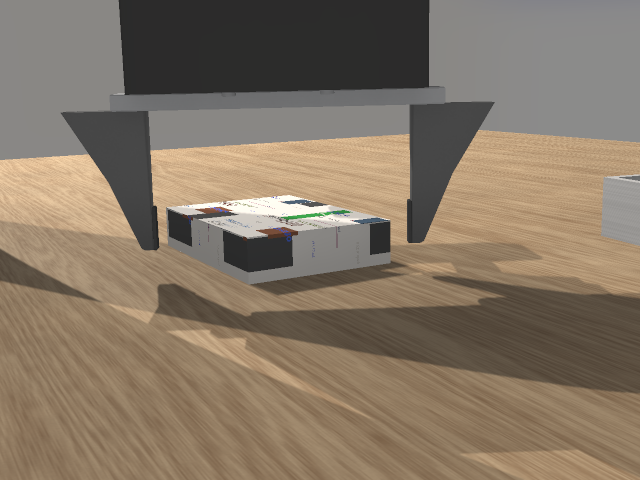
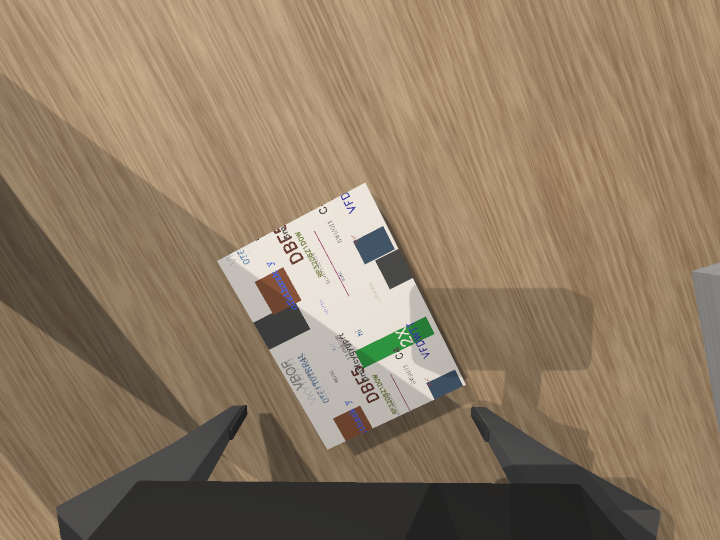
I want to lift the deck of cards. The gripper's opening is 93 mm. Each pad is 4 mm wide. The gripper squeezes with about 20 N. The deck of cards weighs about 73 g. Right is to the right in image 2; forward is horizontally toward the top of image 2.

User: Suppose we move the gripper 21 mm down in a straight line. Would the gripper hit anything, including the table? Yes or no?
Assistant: Yes
